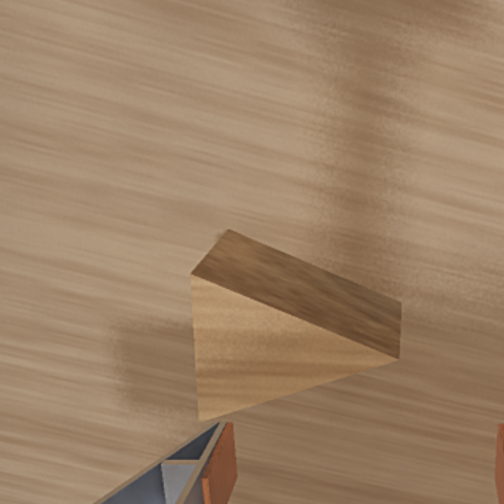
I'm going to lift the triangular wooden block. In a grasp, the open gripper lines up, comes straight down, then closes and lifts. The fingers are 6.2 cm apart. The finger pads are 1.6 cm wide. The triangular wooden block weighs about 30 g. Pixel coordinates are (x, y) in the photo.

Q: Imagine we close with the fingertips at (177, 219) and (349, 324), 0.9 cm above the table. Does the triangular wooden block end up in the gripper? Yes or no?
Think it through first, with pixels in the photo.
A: Way in: a finger hits the triangular wooden block at (340, 377).
Answer: No
